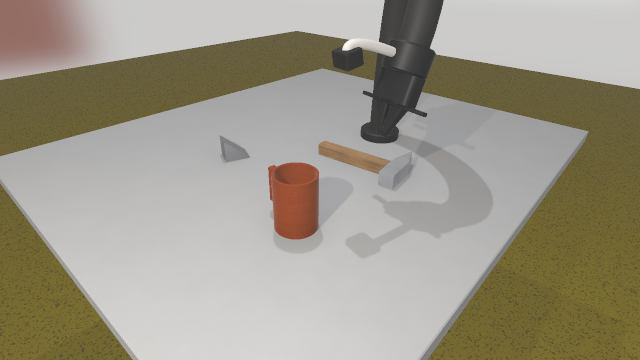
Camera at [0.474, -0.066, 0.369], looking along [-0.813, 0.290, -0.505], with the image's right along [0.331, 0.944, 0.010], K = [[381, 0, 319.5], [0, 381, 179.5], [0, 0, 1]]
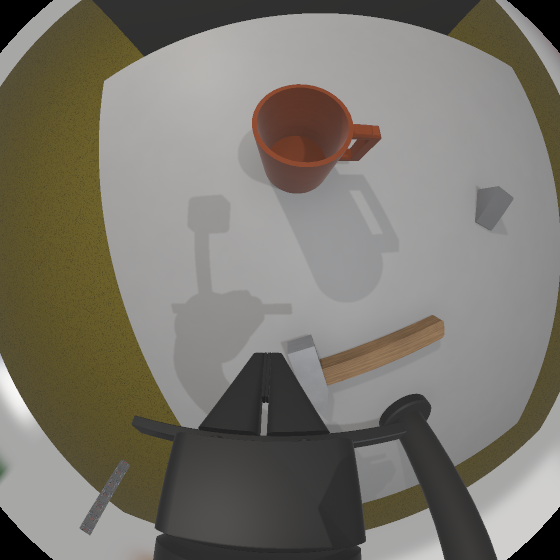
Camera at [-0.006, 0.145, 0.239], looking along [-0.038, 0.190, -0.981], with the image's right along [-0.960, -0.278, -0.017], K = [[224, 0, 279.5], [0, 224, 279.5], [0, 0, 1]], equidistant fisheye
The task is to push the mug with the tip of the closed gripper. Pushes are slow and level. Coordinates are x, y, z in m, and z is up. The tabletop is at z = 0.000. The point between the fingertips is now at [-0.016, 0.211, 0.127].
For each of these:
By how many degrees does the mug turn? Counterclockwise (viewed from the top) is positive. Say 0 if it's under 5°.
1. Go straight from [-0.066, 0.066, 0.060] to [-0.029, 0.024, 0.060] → 32
